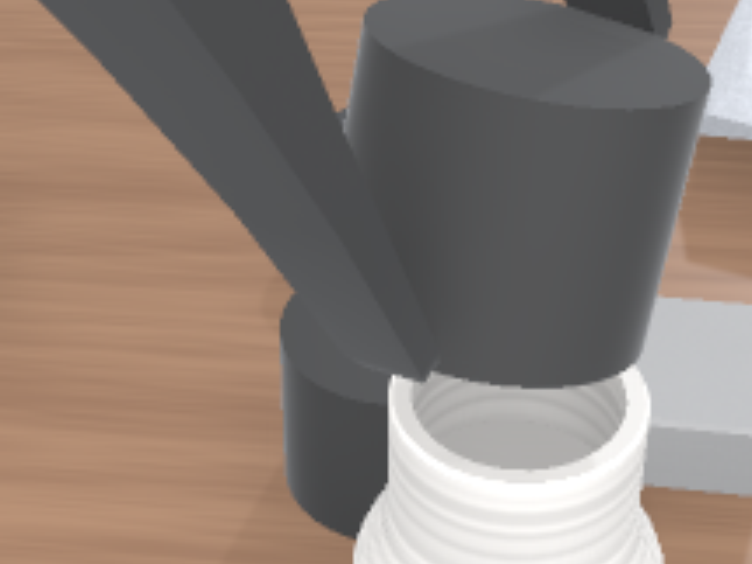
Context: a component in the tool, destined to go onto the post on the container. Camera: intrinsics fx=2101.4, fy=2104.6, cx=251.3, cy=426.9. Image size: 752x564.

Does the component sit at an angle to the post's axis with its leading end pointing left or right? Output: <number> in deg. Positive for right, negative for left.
-9
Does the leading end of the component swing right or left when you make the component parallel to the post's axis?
right
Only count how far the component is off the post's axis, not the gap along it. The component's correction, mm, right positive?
3.7 mm
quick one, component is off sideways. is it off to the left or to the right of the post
to the left
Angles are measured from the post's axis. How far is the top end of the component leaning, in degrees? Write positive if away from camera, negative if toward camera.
+16°
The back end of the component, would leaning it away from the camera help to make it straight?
No
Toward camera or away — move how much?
1.4 mm away from the camera.
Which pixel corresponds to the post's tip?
(518, 395)
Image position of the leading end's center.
(479, 313)
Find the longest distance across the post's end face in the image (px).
252 px
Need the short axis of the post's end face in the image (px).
167 px
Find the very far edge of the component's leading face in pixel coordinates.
(477, 250)
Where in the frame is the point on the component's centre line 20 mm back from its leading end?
(529, 80)
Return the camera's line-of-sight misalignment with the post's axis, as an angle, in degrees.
48°
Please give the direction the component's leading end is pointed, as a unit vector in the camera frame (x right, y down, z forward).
[-0.15, 0.88, 0.46]
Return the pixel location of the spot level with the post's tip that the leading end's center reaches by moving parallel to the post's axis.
(475, 404)
